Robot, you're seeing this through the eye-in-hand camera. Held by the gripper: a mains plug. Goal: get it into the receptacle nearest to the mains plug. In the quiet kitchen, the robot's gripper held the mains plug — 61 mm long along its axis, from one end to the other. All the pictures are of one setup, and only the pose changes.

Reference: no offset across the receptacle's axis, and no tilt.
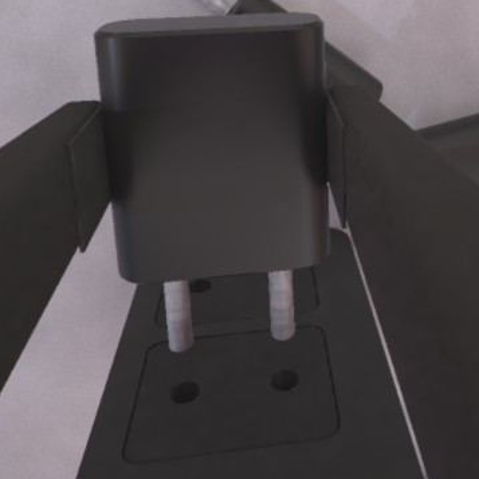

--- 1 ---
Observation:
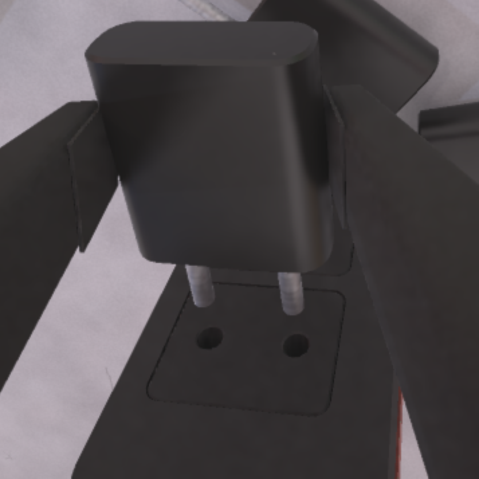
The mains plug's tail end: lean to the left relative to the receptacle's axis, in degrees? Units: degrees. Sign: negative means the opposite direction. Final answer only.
+1
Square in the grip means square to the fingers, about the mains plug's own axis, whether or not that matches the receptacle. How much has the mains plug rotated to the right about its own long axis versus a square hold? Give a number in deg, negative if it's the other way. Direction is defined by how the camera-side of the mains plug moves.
-16
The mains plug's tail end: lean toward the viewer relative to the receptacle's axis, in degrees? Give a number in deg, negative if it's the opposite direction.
+2
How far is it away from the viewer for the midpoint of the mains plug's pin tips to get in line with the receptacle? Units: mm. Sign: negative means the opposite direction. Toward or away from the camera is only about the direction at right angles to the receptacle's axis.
0
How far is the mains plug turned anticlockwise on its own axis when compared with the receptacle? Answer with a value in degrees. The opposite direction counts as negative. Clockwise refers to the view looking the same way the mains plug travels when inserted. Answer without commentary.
-1
